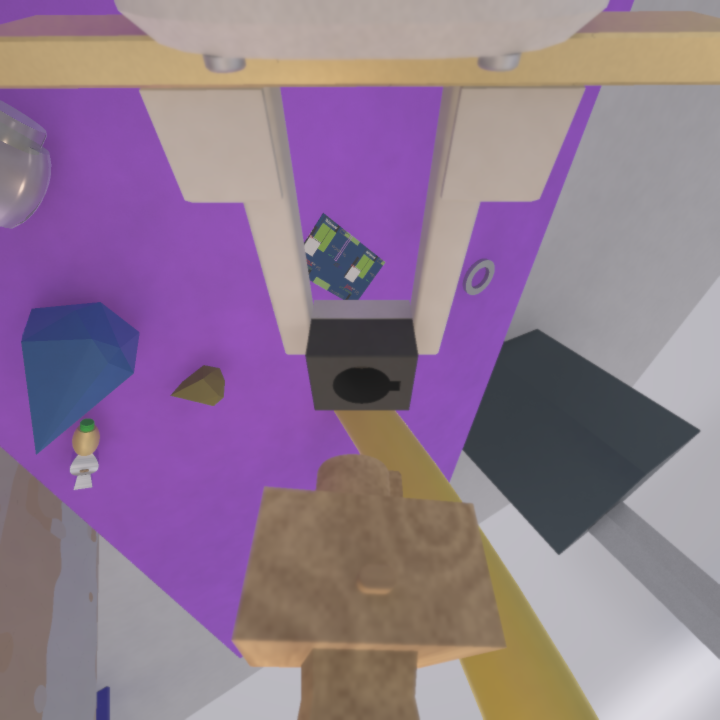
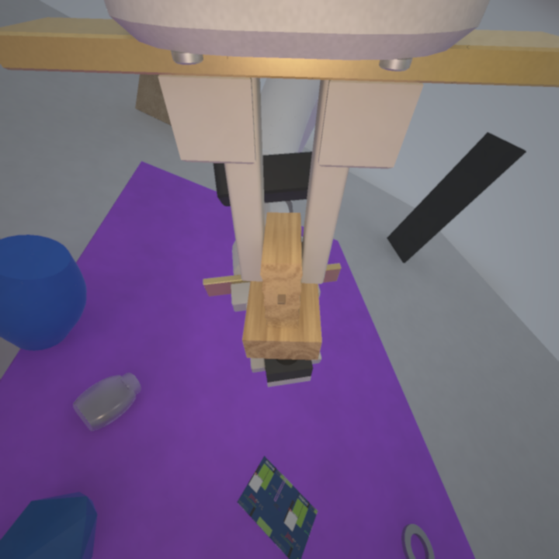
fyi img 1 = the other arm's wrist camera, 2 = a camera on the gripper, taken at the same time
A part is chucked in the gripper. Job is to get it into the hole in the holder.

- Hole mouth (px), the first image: (361, 386)
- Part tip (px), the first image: (353, 471)
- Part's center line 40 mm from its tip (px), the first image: (348, 705)
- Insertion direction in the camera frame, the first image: [0.00, -0.72, 0.69]
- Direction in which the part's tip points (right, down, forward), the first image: [0.00, -0.70, 0.71]
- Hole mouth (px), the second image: (286, 352)
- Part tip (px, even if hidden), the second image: (283, 334)
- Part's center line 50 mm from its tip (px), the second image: (283, 280)
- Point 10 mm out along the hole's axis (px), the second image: (286, 346)
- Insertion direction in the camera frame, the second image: [0.01, 0.63, 0.78]
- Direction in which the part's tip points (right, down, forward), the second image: [0.02, 0.65, 0.76]
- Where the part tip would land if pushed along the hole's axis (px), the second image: (283, 352)
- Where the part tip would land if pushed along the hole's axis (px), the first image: (354, 385)
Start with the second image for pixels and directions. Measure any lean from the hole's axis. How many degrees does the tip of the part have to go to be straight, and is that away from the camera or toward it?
1.5°, away from the camera
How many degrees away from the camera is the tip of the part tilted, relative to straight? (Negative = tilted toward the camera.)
-1.5°
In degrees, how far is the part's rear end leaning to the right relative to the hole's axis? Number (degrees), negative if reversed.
-0.3
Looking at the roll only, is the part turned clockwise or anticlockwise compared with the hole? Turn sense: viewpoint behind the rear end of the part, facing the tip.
Clockwise
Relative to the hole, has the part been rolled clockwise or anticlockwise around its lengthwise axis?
Clockwise
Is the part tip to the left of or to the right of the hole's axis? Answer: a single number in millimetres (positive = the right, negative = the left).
-2
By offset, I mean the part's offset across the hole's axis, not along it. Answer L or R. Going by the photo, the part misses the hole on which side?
L
